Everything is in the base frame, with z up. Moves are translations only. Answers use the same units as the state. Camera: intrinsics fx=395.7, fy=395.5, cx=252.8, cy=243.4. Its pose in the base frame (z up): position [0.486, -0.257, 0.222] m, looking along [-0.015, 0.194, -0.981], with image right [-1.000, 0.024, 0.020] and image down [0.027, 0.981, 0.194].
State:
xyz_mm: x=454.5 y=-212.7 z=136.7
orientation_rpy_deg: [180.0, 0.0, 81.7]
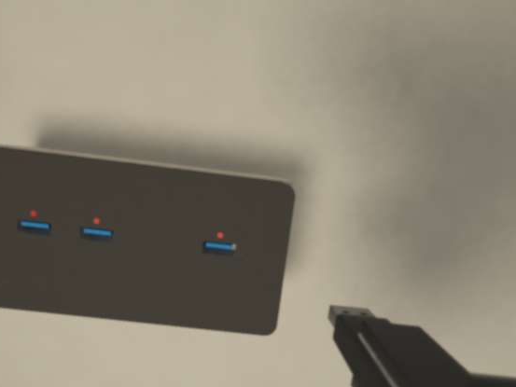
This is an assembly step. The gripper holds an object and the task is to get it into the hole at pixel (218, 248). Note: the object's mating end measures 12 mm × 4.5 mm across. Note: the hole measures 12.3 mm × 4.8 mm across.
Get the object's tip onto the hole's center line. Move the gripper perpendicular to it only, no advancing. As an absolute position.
x=494.8 y=-227.2 z=136.7
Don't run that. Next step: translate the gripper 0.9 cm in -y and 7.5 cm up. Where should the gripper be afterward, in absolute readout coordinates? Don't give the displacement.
x=454.5 y=-221.7 z=211.7
